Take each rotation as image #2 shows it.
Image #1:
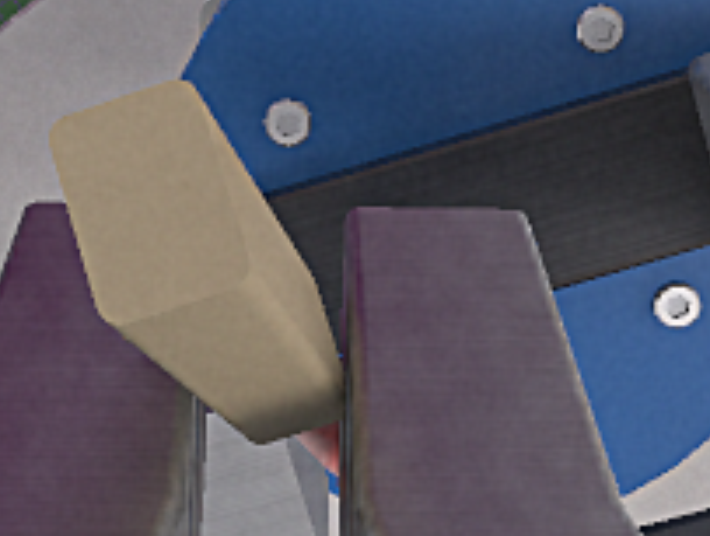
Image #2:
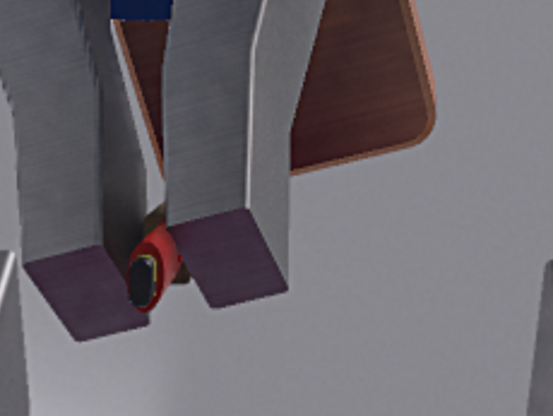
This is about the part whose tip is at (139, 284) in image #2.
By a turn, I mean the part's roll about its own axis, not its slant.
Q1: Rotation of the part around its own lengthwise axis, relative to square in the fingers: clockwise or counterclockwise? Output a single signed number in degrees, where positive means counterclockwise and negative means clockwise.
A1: -18

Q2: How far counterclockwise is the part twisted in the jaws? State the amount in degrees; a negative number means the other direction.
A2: -18
